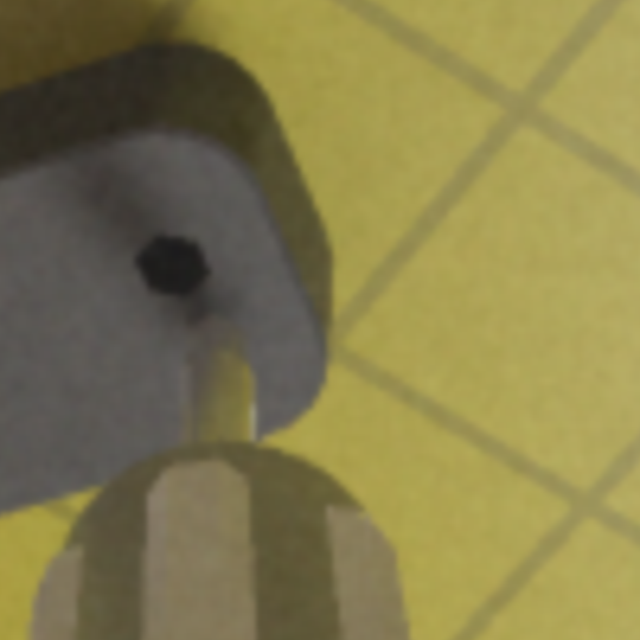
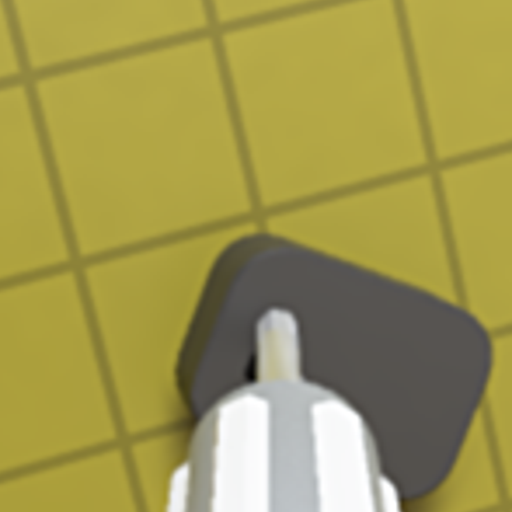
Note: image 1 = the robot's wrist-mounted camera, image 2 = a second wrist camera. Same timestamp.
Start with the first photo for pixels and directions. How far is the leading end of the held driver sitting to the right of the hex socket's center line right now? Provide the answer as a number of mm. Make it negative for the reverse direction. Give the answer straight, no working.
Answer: 4.6
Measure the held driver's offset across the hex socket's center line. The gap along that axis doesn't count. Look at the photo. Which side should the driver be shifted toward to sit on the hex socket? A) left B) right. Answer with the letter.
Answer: A
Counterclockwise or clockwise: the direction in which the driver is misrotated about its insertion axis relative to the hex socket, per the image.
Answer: clockwise
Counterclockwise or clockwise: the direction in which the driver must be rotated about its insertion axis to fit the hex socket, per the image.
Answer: counterclockwise
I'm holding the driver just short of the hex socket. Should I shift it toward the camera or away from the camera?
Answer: I should shift it toward the camera.
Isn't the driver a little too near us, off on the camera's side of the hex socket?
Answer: No
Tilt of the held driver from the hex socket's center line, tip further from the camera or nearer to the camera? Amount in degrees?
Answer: 14 deg further
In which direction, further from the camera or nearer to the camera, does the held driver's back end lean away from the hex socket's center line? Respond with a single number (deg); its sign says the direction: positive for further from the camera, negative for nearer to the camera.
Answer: -14
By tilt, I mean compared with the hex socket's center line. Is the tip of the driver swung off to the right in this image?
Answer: No.
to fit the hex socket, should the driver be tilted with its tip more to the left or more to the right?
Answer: right
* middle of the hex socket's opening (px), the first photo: (172, 265)
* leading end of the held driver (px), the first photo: (215, 345)
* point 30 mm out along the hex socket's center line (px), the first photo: (143, 462)
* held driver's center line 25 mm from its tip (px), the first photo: (218, 445)
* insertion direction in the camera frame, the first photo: [0.07, -0.50, 0.86]
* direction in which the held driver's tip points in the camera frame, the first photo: [0.00, -0.28, 0.96]
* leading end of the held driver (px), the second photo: (277, 326)
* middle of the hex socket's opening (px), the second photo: (264, 370)
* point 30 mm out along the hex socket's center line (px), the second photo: (310, 418)
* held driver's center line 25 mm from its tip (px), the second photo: (279, 383)
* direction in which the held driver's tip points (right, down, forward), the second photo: [0.00, -0.28, 0.96]
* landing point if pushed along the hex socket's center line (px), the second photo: (274, 323)
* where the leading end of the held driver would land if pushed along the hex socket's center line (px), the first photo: (217, 331)
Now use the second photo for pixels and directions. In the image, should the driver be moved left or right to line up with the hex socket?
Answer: Left
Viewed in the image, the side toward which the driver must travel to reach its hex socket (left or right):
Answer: Left
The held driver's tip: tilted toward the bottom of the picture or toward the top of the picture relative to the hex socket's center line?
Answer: up
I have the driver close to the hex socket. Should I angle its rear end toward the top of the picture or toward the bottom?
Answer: Top
